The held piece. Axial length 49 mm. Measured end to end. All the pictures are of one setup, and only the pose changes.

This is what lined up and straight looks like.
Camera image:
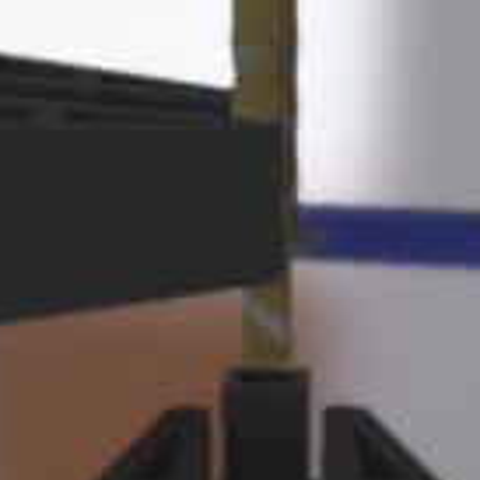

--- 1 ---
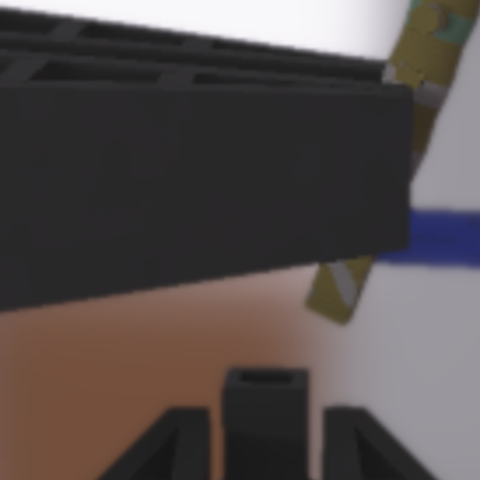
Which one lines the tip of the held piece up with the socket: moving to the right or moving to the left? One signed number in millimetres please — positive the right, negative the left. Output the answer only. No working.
-6.8
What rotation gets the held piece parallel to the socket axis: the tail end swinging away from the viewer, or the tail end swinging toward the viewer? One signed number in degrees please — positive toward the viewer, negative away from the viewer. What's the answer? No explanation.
-1
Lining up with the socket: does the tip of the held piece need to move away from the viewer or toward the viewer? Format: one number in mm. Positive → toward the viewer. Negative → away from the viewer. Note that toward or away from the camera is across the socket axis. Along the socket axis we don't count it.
-1.5
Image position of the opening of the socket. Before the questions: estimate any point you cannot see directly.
[266, 377]
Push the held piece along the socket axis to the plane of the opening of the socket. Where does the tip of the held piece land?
[325, 382]

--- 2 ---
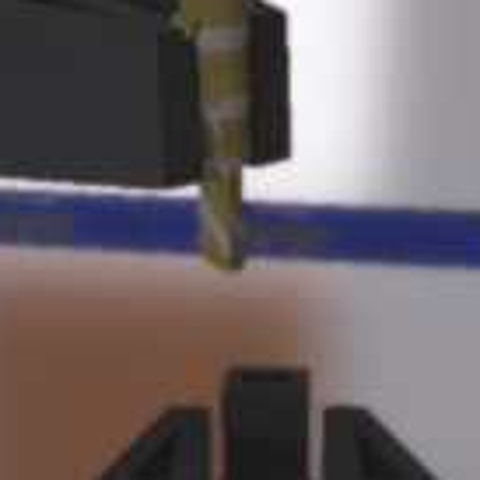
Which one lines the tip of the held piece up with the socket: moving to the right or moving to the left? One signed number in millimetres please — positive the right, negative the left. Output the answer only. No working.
4.8
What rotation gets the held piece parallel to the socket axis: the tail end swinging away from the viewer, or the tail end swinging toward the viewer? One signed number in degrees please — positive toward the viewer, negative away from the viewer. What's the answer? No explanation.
-11
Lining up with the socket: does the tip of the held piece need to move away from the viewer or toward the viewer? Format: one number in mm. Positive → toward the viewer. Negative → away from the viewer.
0.3
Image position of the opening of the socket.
[266, 377]
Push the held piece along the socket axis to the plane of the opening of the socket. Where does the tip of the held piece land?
[224, 376]

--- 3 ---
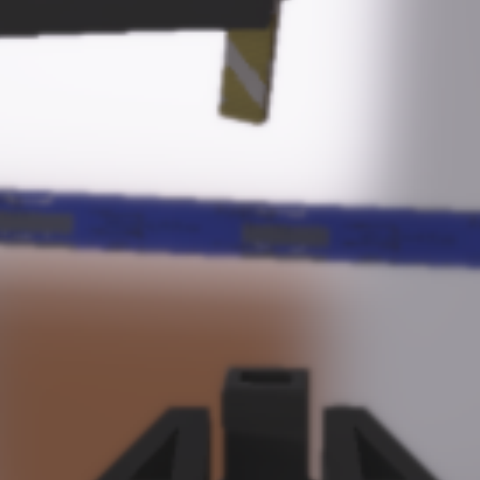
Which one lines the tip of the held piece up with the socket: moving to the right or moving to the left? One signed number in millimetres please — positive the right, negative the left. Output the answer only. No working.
2.4
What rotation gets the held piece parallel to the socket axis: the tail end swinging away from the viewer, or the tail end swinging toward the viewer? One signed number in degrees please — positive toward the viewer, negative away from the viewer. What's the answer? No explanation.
-5
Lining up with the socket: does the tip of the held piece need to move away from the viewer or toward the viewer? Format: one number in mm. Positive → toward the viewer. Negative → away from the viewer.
-0.9
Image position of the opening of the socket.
[266, 377]
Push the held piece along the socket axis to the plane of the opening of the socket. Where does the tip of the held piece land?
[245, 380]

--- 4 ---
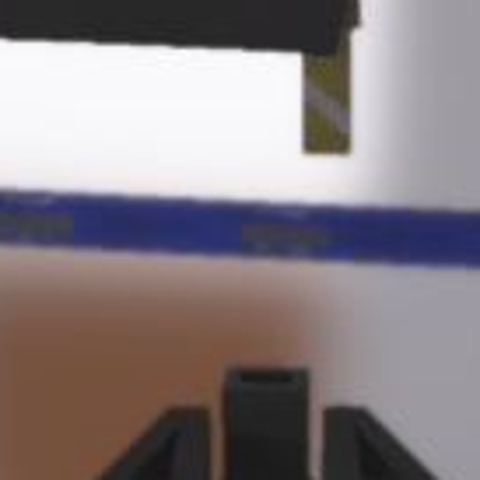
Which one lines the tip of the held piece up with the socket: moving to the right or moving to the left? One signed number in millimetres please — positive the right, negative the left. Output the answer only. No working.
-6.7
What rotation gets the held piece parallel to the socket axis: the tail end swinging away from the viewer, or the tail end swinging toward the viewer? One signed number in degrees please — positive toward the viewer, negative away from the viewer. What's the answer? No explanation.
-2
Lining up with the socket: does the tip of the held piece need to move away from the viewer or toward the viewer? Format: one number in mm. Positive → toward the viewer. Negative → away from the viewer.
-0.3
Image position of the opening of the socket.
[266, 377]
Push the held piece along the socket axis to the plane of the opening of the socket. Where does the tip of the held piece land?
[324, 378]
